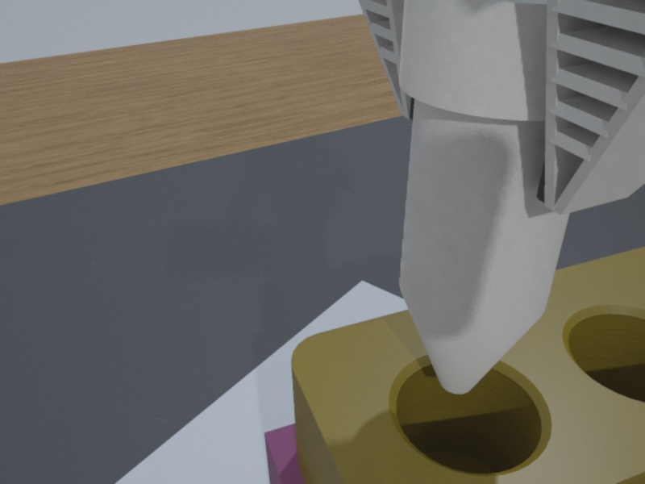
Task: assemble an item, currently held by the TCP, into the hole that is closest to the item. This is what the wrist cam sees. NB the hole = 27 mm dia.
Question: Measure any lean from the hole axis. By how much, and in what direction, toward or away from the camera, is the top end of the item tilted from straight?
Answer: 2° away from the camera
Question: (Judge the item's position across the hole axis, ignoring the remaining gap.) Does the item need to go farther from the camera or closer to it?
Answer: Closer to the camera, by 2.2 mm.
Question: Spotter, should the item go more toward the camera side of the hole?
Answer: Yes
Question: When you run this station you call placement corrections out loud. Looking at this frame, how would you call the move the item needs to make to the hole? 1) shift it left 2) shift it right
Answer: 2
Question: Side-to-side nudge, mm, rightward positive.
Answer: 2.9 mm
